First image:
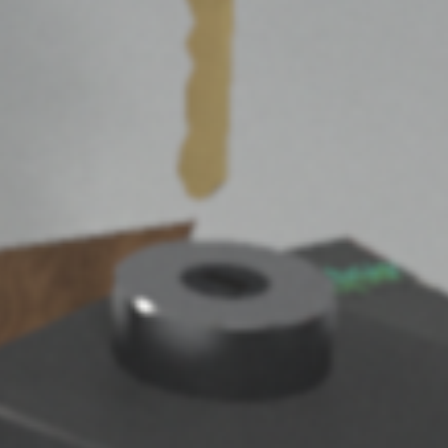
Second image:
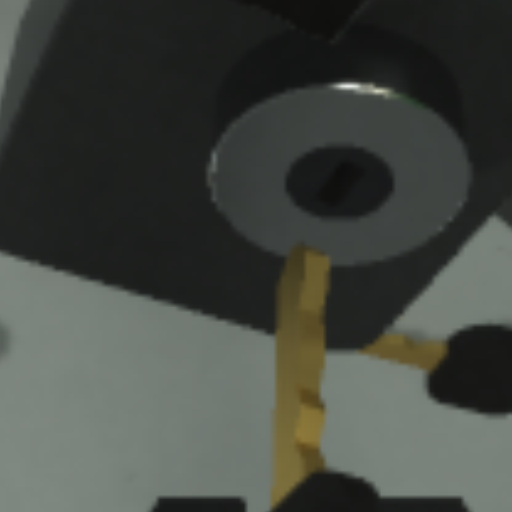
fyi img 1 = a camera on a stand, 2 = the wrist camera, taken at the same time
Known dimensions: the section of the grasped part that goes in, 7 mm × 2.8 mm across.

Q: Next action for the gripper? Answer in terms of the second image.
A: Shift the grasped part 4.1 mm to the right and 3.6 mm further from the camera. Then guide it straight in.
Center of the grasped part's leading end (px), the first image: [200, 196]
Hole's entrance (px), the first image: [224, 281]
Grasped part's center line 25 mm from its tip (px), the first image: [207, 28]
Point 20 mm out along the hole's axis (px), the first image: [231, 148]
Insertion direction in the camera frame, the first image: [-0.02, 0.98, 0.17]
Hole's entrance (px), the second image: [339, 183]
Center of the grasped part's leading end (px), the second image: [304, 251]
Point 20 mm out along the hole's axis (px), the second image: [341, 314]
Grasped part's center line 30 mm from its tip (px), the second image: [300, 484]
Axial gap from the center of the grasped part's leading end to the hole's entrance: 13.8 mm
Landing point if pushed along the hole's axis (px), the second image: [305, 162]
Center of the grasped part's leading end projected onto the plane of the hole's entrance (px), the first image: [195, 288]
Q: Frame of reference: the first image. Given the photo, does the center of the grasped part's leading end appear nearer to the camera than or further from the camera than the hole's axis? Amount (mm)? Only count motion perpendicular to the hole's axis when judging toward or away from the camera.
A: Nearer, 3.7 mm
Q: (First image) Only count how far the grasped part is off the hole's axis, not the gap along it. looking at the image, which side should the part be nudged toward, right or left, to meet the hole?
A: right
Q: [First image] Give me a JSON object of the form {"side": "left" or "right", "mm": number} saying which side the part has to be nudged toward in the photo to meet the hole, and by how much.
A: {"side": "right", "mm": 4.0}
